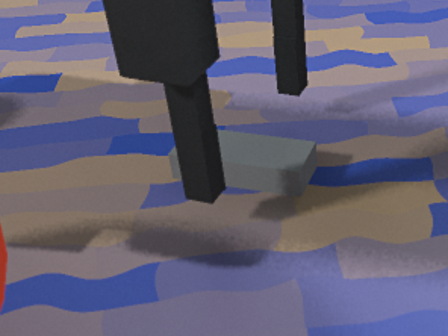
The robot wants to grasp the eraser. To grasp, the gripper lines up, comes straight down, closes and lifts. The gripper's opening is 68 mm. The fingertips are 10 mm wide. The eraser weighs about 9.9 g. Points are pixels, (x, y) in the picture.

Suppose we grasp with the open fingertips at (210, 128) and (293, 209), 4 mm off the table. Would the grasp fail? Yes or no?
No
